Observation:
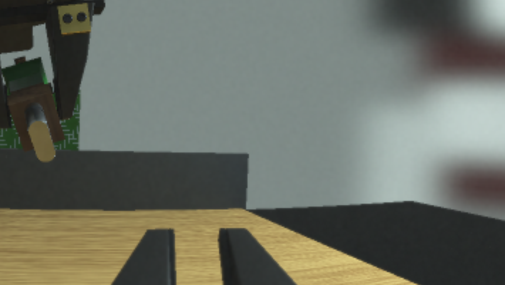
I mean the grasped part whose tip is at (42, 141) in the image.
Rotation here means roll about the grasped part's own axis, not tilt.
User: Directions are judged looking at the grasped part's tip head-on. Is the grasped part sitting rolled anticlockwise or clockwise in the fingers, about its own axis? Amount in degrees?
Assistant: Anticlockwise, 10°

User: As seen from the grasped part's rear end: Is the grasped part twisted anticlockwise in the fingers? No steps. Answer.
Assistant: No
